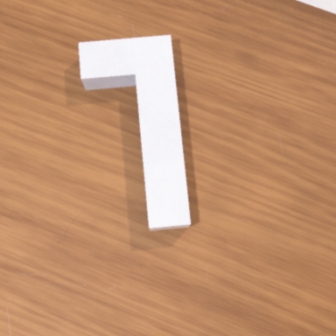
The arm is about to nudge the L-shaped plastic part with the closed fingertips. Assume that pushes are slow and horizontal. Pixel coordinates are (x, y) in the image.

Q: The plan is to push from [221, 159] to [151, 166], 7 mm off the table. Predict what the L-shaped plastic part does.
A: It slides, and turns clockwise by about 25° (seen from above).

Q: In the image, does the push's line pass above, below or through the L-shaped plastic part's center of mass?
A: Below it

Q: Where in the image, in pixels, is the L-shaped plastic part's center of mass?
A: [148, 117]
